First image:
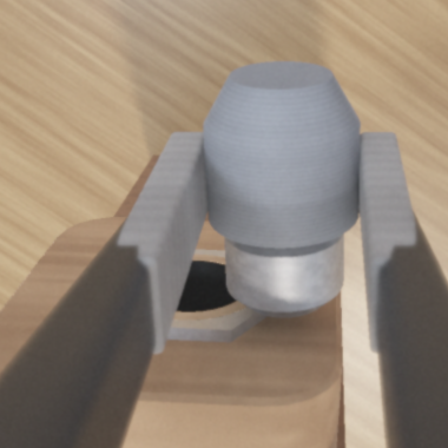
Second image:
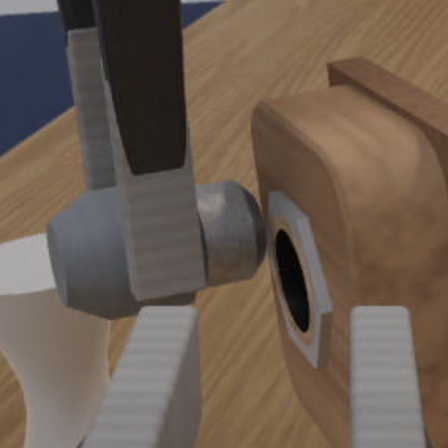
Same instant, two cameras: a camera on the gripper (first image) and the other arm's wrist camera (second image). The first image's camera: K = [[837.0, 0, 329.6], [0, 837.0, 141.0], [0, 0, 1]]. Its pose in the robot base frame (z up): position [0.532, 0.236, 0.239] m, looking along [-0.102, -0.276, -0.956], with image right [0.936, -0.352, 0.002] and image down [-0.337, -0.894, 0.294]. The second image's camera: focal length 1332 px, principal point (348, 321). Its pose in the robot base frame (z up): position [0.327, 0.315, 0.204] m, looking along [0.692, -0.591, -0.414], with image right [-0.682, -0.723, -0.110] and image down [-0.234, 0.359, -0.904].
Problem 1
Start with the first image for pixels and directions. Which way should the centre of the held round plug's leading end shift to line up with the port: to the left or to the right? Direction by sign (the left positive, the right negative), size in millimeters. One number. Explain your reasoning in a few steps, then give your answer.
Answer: Leading end at (285, 295), port at (191, 284)
Gap along the axis ≈ 1.7 mm
Pushed straight in, it lands at (285, 305)
Its miss has a component of 94.2 px to the right
Scale that way ≈ 6.41 px/mm
Offset = 94.2 / 6.41 = 14.7 mm
Final answer: 14.7
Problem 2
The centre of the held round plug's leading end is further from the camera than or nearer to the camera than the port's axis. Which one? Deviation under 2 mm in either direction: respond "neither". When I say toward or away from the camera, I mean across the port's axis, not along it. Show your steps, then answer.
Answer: The first image: leading end at (285, 295), port at (191, 284)
The second image: leading end at (254, 227), port at (292, 281)
Let g be the gap along the axis, d the offset away from the first image's camera, and s the offset to the right in the first image
s ≈ 14.7 mm
In the first image it looks -1.9 mm out along the axis: 0.89 g + 0.45 d - 0.03 s = -1.9
In the second image it looks -10.8 mm across the axis (down is positive): 0.95 d - 0.31 s = -10.8
Solving: g = 1.7 mm, d = -6.6 mm
Final answer: Nearer
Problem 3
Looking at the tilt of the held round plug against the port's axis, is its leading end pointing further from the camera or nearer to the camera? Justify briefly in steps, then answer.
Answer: If it were straight, the held round plug would be seen about 62° from end-on
It's seen about 59° from end-on
Its rear end leans 62 - 59 = 3° nearer to the camera, so its leading end points further from the camera
Final answer: Further
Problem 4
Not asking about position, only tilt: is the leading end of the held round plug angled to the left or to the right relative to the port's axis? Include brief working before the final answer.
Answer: Leading end at (285, 295)
30 mm back along its center line: (281, 109)
If it were straight, that would be at (294, 106)
The difference has a component of 13.2 px to the left
At about 7.05 px/mm, that's 13.2 / 7.05 = 1.9 mm
Its rear end leans asin(1.9 / 30) = 4° that way, so its leading end points to the right
Final answer: Right
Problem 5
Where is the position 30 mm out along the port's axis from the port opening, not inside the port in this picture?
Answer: (193, 102)
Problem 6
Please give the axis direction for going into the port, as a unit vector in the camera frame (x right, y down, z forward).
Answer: [-0.06, 0.95, 0.29]
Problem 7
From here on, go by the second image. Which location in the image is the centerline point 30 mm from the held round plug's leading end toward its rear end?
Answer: (86, 258)
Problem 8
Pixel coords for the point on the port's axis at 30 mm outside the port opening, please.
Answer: (117, 322)
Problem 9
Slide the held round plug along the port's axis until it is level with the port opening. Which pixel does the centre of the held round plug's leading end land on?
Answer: (263, 225)
